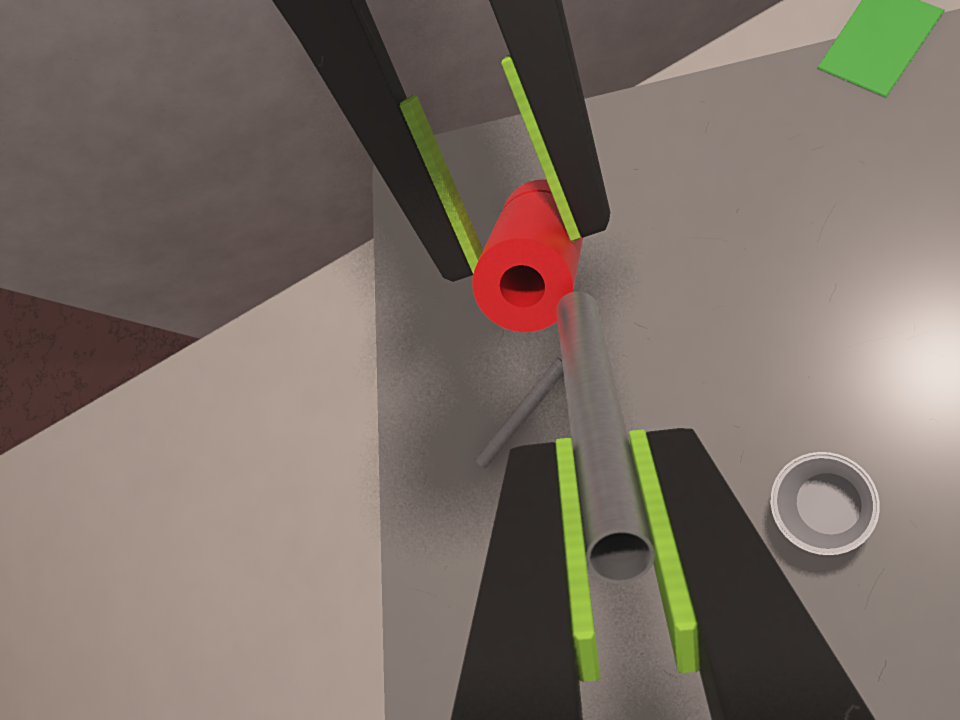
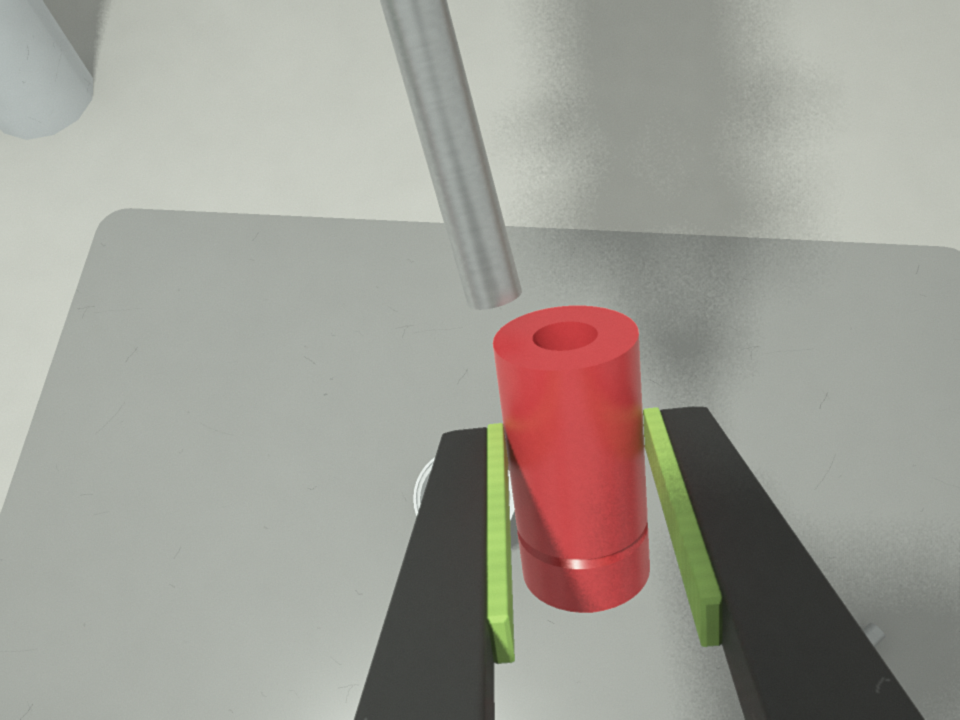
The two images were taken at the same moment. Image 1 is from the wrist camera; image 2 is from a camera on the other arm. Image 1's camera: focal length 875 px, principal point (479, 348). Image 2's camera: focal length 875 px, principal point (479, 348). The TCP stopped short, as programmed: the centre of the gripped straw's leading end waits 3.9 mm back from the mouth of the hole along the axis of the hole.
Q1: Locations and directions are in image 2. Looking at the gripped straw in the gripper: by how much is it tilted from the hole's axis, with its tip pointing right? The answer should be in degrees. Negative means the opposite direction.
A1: 8

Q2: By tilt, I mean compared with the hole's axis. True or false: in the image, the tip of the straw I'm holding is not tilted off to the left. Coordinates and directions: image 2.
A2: True

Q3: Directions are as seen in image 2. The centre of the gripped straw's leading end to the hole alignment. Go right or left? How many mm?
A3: right, 9.3 mm

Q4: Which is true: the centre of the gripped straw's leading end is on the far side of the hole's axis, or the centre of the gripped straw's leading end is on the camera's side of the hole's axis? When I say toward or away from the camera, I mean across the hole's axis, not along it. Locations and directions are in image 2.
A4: far side

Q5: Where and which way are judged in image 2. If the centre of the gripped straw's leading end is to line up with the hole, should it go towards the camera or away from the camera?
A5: towards

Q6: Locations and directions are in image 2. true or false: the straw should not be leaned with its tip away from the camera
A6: false

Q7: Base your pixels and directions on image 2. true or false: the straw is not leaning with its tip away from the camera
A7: true
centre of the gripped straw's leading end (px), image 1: (577, 310)
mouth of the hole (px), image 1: (522, 286)
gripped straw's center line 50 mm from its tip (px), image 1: (601, 450)
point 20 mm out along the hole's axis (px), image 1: (508, 329)
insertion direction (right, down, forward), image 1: [0.17, -0.45, 0.88]
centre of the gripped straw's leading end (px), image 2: (494, 297)
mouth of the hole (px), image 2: (564, 335)
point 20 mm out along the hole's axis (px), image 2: (552, 196)
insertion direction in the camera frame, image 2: [0.12, 0.89, 0.44]
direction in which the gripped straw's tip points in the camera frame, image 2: [0.25, 0.88, 0.39]
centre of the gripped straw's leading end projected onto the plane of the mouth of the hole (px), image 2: (497, 322)
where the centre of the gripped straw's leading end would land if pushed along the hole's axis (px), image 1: (578, 302)
